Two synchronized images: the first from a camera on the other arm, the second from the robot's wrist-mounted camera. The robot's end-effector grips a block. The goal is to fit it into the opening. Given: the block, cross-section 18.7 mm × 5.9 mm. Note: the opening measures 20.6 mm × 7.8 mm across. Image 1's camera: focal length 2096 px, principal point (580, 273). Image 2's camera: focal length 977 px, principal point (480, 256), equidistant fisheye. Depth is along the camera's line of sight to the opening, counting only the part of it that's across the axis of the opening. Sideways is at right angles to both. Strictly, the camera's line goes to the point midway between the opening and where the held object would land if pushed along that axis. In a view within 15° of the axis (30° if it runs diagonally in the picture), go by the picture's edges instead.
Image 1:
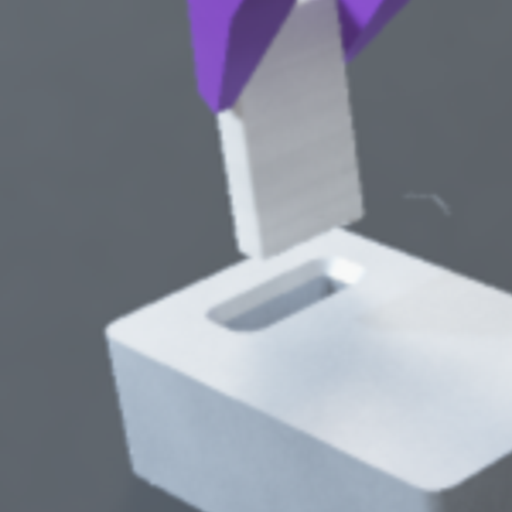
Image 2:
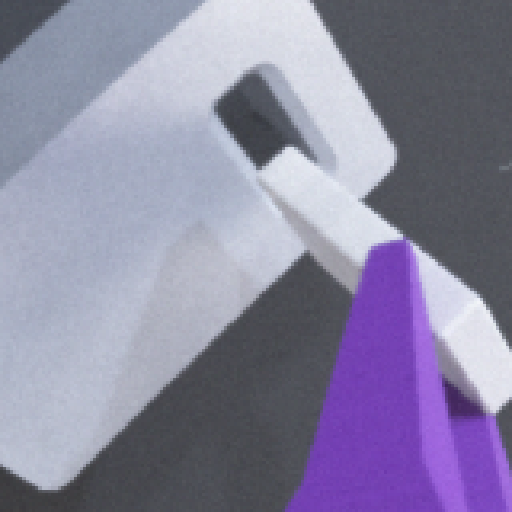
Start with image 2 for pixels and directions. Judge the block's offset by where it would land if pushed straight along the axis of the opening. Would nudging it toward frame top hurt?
No
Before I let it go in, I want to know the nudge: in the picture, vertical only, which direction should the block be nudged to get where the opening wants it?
Up
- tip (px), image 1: (303, 234)
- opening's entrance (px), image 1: (286, 293)
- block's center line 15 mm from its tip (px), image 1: (289, 138)
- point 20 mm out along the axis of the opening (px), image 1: (268, 168)
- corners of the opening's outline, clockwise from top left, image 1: (214, 313), (323, 260), (357, 274), (248, 328)
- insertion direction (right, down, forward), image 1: [0.07, 0.89, 0.45]
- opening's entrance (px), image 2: (276, 143)
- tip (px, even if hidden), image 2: (302, 204)
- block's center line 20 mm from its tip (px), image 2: (399, 288)
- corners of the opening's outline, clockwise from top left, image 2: (217, 113), (263, 72), (329, 170), (288, 208)
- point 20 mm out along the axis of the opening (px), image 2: (364, 215)
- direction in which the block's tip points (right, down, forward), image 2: [-0.65, -0.50, 0.57]
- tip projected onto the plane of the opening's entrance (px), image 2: (262, 169)
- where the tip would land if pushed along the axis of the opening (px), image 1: (311, 295)
